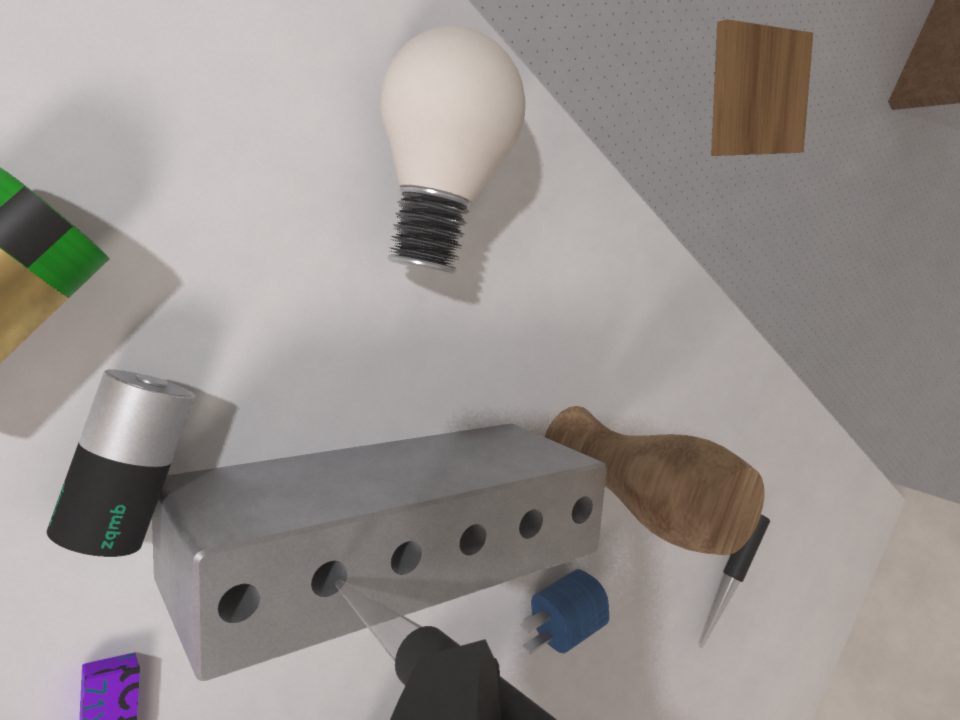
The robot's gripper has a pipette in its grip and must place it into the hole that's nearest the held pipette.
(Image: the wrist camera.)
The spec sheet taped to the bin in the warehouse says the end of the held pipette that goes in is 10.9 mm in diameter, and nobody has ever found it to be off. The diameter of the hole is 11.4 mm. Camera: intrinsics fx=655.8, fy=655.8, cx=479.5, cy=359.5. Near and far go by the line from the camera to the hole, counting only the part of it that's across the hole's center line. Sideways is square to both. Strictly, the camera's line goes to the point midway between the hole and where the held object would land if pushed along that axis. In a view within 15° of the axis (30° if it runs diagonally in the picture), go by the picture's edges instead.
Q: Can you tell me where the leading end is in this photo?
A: [339, 583]

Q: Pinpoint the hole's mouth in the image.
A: [329, 578]

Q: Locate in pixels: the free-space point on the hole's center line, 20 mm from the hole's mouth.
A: [359, 612]

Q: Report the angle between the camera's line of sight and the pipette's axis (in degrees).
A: 29

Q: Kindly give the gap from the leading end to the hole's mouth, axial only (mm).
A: 5.6

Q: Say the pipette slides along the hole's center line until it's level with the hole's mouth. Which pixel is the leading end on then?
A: [331, 575]

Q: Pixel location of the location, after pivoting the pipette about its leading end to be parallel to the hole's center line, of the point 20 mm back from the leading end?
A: [370, 618]

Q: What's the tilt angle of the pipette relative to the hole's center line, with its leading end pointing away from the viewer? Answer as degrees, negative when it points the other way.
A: 9

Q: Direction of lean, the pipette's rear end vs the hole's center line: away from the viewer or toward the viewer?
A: toward

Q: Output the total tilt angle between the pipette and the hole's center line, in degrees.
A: 10
